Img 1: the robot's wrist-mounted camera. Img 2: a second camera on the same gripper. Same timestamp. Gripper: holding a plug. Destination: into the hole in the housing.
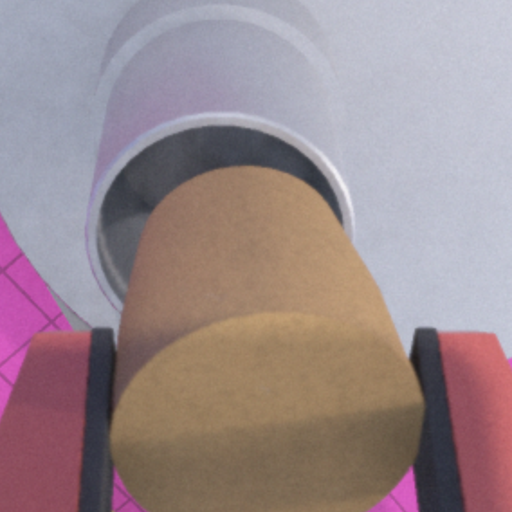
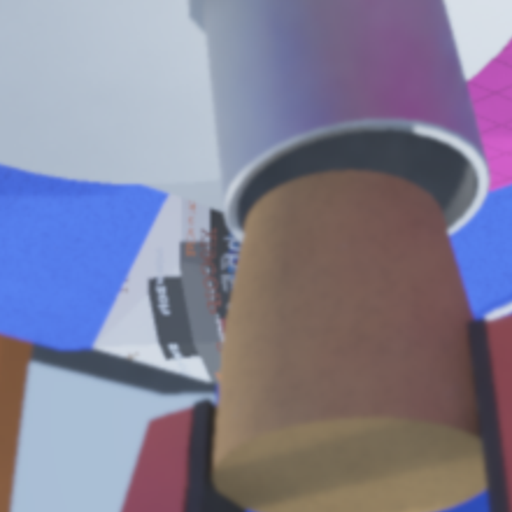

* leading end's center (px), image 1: (239, 255)
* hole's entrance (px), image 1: (220, 242)
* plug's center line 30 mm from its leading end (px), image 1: (265, 422)
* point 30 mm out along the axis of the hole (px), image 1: (222, 381)
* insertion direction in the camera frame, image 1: [0.00, -0.58, 0.81]
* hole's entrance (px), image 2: (358, 203)
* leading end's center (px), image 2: (344, 231)
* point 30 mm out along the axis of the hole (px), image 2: (397, 427)
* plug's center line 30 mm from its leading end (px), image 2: (356, 456)
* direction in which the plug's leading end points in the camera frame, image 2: [-0.02, -0.91, 0.42]
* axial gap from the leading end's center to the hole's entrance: 3 mm
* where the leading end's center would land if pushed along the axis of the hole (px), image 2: (341, 208)
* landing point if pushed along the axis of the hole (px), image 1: (239, 242)
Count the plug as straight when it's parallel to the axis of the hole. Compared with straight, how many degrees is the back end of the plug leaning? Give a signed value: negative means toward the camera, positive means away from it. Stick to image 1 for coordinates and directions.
+5°
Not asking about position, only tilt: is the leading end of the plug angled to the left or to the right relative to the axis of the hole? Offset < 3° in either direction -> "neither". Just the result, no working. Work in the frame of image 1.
left
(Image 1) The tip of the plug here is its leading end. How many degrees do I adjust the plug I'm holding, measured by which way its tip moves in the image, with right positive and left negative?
4°
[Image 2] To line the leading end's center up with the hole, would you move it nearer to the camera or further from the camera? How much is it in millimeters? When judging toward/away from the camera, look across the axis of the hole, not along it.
nearer, 1 mm
